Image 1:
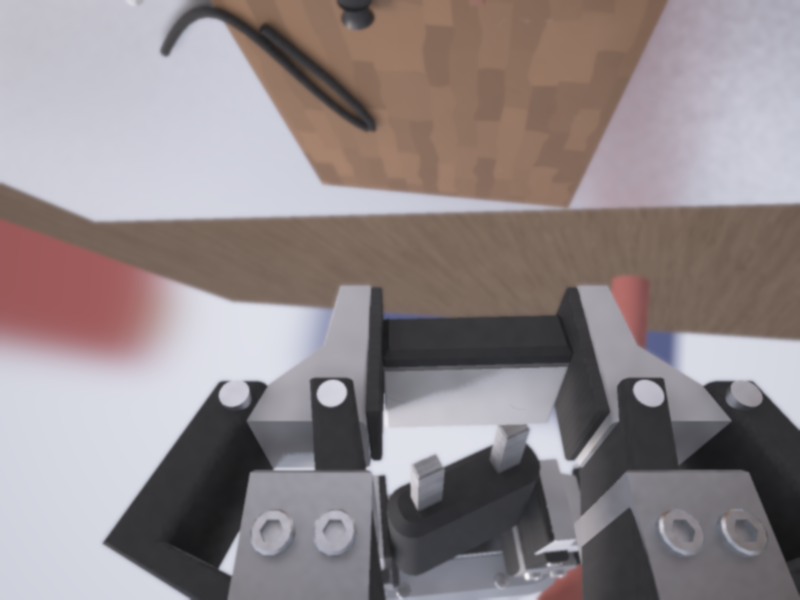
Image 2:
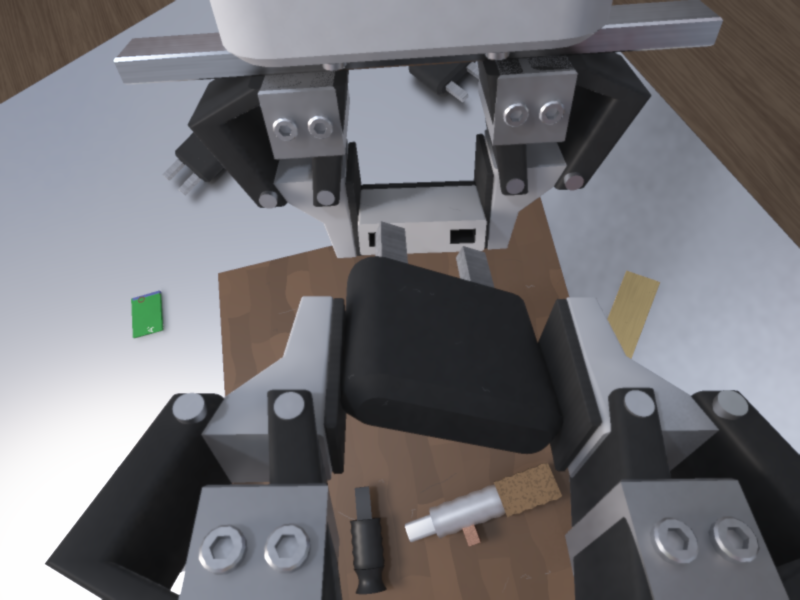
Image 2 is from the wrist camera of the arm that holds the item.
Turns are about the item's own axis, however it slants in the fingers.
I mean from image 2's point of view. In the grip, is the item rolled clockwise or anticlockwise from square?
Clockwise

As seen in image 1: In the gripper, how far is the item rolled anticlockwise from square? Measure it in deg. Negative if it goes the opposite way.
19

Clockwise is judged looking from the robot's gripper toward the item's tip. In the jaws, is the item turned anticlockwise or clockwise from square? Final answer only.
Clockwise

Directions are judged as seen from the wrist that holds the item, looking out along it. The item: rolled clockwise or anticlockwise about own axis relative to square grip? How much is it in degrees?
Clockwise, 19°

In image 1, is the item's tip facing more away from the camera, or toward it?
Toward
